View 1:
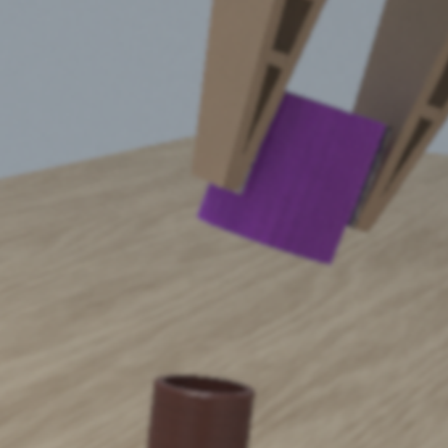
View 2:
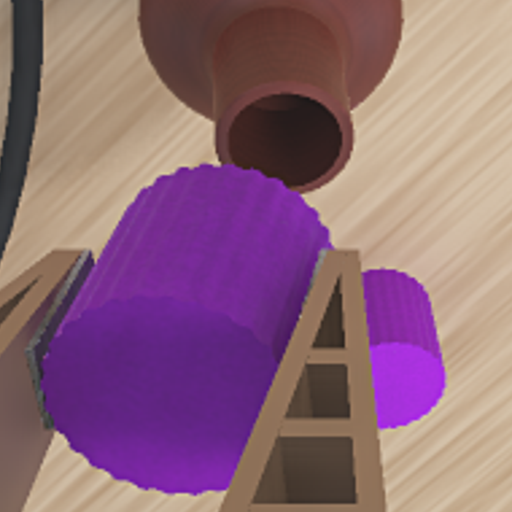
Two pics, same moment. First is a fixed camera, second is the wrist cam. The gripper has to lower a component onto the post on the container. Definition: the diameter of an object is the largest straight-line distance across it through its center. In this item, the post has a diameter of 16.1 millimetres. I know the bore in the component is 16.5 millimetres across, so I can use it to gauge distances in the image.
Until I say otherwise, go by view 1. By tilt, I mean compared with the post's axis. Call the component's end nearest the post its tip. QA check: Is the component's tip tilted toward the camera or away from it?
The tip is tilted 4° toward the camera.

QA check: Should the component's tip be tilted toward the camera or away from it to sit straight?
The tip should be tilted 4° away from the camera.

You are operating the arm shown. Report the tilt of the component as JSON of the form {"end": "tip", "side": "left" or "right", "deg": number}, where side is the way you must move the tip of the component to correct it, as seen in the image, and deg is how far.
{"end": "tip", "side": "right", "deg": 14}

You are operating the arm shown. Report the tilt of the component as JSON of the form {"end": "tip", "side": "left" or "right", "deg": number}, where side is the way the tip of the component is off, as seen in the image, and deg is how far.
{"end": "tip", "side": "left", "deg": 14}

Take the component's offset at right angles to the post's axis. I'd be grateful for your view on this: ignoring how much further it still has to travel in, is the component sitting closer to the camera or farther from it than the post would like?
farther

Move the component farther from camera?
No

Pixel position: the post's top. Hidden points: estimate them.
[204, 384]

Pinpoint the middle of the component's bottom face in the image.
[263, 240]

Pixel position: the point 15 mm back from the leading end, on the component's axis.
[297, 150]

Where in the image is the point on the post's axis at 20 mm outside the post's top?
[219, 261]

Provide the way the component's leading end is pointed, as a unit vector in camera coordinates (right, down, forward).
[-0.31, 0.93, 0.20]

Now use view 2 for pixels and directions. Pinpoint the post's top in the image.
[285, 141]

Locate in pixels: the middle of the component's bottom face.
[228, 258]

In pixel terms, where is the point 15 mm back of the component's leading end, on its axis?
[191, 345]

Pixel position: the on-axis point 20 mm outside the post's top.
[294, 242]

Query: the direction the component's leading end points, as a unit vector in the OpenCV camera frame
[0.00, -0.50, 0.87]

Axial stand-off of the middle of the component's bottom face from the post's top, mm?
23.6 mm

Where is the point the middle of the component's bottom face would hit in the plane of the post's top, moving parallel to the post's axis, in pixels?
[224, 136]

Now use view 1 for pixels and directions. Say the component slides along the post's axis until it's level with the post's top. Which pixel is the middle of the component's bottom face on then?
[245, 386]

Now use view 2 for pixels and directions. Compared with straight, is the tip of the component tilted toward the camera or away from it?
The tip is tilted 4° away from the camera.

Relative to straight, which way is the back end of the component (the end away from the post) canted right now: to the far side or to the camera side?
Camera side
